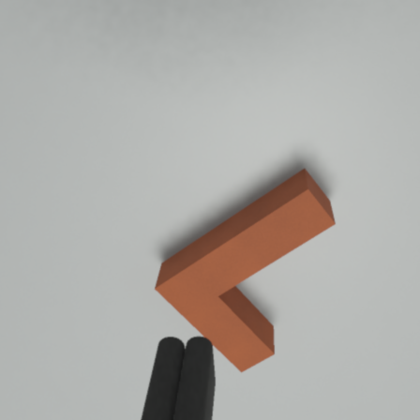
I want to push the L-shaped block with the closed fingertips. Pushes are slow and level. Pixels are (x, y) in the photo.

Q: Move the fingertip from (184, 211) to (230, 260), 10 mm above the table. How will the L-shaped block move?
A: It slides along with almost no turn.
